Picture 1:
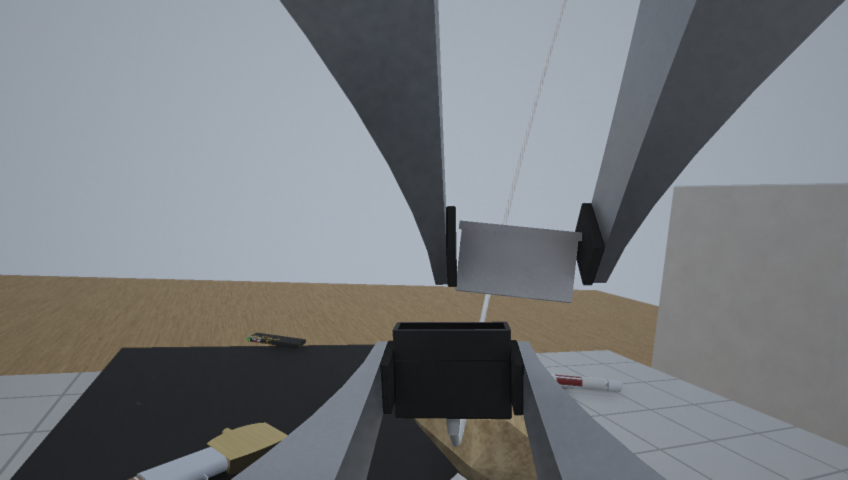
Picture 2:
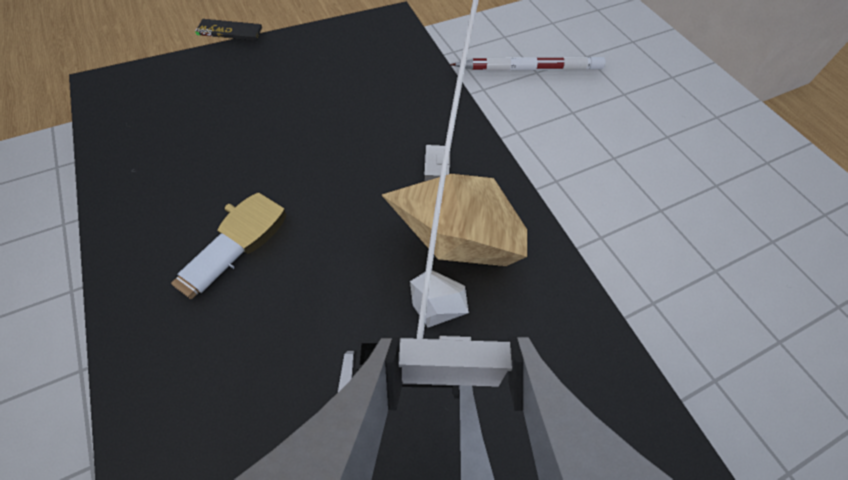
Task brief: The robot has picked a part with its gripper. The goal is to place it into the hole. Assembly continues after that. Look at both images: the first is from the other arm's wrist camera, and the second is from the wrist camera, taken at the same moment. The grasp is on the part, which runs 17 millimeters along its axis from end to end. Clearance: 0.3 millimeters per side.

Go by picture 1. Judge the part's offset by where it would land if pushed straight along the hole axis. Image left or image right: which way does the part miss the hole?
Image right
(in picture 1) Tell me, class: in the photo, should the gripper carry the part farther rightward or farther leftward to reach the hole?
It should carry it farther leftward.
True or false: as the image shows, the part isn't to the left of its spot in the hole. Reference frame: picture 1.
True
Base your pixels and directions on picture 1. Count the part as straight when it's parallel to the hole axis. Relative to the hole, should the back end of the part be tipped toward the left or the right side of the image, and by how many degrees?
Toward the left side, 6.7 degrees
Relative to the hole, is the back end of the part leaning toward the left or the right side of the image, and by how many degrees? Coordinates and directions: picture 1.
Toward the right side, 6.7 degrees
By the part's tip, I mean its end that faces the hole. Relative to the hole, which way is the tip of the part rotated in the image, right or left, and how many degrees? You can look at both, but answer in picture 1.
Left, 6.7 degrees
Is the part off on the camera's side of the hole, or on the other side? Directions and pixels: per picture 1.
the camera's side
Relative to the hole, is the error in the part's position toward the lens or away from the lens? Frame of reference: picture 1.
Toward the lens
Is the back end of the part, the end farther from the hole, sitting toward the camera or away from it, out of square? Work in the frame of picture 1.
Away from it
